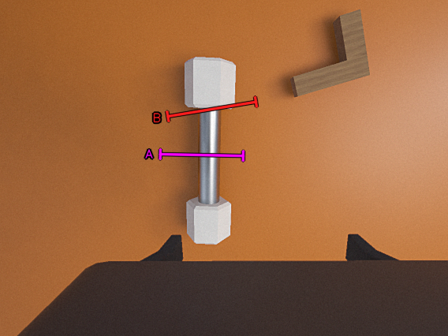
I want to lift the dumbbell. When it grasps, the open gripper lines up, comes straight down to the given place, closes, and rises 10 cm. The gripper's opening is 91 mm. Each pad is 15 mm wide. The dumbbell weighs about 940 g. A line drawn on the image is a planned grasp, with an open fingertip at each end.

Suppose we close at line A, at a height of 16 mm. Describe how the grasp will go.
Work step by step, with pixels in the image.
Open fingertips: (160, 154) and (243, 155)
Way in: clear.
The fingers overlap it by 18 mm from their tips.
Width at the pads: 23 mm
Once gripped, the pads press on it head-on.
Weight: about 940 g
Center of mass: (209, 156), 1 mm horizontally from the middle of where it's gripped
The pads can hold that.
Answer: It's held firmly, and lifts cleanly.
